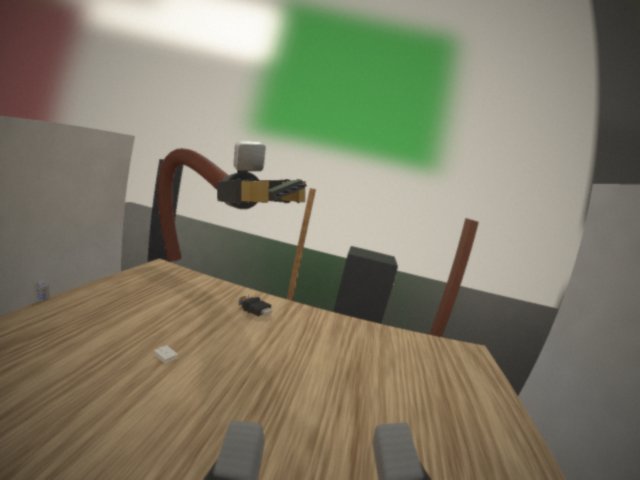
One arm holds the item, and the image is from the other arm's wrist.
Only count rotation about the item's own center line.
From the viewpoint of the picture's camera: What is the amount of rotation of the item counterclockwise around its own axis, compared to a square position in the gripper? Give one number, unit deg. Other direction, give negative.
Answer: 21

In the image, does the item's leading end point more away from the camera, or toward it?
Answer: toward

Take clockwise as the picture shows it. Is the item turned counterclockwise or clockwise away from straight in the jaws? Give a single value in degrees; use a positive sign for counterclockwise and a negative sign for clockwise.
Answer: 21

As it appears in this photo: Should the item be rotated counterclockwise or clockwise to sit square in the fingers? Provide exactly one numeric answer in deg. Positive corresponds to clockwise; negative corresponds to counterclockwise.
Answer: 21

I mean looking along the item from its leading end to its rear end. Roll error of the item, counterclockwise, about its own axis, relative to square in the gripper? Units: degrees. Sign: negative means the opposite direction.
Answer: 21
